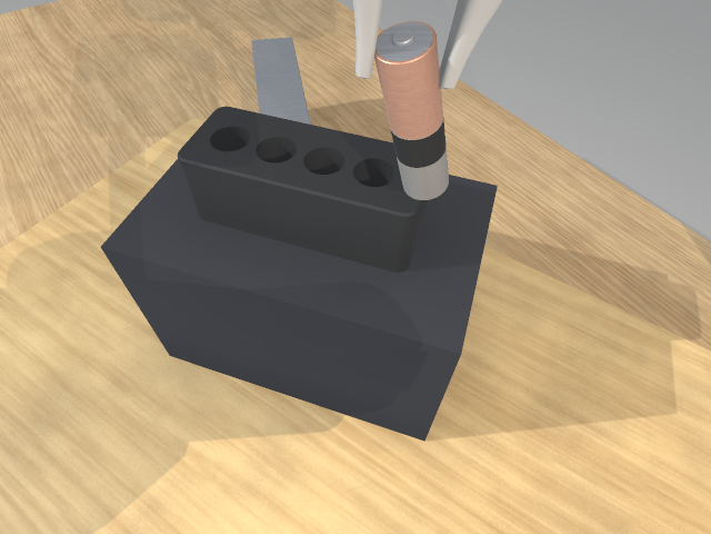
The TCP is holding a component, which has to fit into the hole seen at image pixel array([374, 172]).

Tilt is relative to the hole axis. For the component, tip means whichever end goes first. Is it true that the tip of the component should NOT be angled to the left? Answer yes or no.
no
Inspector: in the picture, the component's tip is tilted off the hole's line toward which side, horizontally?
Right
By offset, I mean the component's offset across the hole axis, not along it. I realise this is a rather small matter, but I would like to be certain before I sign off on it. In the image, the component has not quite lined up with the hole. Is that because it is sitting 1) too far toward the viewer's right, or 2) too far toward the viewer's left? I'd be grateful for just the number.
1
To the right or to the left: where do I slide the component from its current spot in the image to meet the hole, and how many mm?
To the left, 17.4 mm
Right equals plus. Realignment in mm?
-17.4 mm
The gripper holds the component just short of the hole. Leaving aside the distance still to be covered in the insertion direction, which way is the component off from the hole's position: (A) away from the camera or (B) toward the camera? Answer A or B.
B
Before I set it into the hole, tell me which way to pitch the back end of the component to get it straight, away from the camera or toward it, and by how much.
Away from the camera by 10.3°
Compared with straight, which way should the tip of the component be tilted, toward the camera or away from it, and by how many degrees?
Toward the camera, 10.3°
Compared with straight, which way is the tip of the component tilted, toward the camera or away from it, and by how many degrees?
Away from the camera, 10.3°
